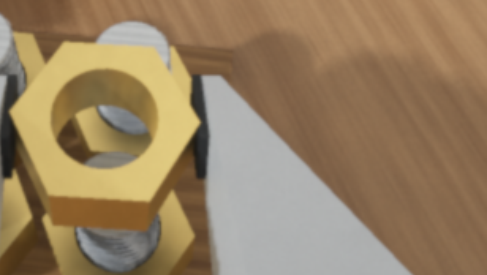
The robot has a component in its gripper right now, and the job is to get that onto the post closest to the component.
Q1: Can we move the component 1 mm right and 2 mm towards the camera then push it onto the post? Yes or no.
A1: No. Swing the component's upper end 3 degrees left, pivoting on its bottom. Then make that move, and push it straight on.
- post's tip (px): (113, 191)
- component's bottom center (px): (104, 152)
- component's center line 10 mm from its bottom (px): (104, 126)
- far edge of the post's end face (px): (109, 153)
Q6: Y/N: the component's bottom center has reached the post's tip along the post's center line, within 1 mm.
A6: no
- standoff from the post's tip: 12 mm
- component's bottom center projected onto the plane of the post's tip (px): (107, 179)
